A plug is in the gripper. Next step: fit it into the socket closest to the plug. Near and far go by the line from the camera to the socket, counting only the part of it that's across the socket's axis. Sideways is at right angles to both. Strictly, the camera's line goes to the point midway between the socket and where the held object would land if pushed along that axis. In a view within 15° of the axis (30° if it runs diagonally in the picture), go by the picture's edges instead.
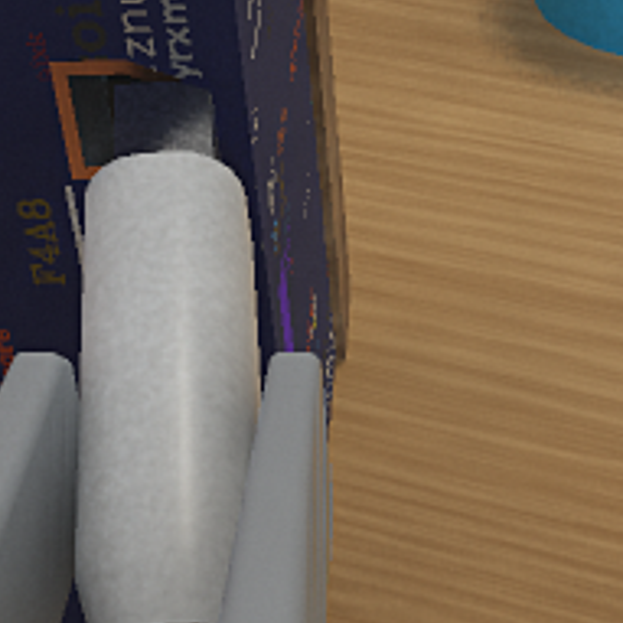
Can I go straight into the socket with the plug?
No. Swing the plug's tail end 9° left and 8° toward the camera, pivoting on its tip. Move the plug 3.4 mm left and 1.9 mm away from the camera. Then slide it straight in.

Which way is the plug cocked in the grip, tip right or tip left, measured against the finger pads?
left

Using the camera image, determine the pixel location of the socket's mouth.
(123, 120)

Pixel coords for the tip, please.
(169, 119)

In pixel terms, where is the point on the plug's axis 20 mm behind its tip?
(171, 297)

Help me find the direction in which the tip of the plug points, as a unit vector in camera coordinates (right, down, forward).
[-0.13, -0.78, 0.61]

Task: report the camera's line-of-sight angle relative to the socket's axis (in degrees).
31

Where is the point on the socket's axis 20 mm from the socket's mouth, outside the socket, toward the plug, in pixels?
(85, 261)

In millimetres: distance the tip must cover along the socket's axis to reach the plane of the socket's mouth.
1.0 mm

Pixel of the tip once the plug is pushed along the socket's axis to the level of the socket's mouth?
(170, 113)

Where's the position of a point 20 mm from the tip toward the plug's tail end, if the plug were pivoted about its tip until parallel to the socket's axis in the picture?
(136, 260)
